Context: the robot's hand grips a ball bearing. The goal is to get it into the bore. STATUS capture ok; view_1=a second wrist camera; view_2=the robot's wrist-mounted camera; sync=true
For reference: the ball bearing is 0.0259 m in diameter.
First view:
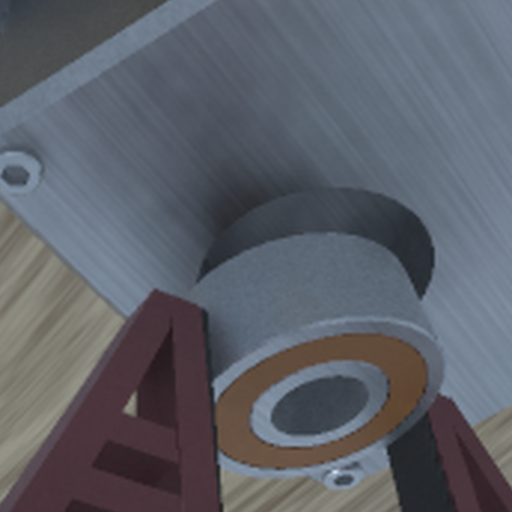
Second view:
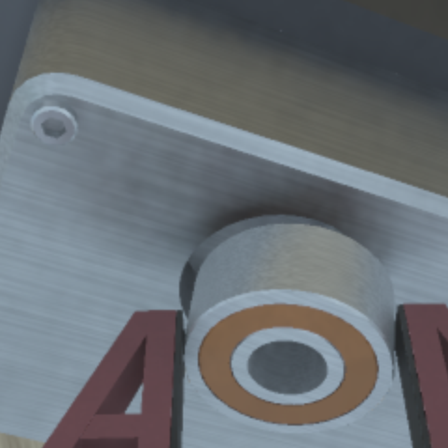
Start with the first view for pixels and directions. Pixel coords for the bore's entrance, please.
(317, 281)
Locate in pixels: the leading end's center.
(292, 321)
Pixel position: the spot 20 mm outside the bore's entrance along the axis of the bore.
(347, 421)
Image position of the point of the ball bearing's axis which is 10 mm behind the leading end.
(316, 393)
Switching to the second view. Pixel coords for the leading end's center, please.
(293, 300)
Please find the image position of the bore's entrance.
(276, 291)
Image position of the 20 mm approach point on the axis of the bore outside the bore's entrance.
(283, 403)
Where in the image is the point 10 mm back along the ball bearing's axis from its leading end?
(288, 357)
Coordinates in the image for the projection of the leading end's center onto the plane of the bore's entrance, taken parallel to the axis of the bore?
(292, 275)
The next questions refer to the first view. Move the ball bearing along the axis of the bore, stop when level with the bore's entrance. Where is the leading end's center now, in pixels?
(286, 291)
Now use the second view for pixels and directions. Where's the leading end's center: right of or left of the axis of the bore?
right
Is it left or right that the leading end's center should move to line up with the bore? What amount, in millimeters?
2.3 mm left
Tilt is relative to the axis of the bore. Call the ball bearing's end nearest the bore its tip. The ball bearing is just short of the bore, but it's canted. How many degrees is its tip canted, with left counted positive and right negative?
-7°
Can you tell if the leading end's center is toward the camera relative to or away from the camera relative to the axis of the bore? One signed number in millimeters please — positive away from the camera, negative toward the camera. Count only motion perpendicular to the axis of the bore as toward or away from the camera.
-2.7
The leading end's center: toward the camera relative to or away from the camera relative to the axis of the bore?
toward
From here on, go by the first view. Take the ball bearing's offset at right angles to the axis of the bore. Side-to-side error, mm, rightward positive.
-3.5 mm
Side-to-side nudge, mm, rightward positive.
3.5 mm
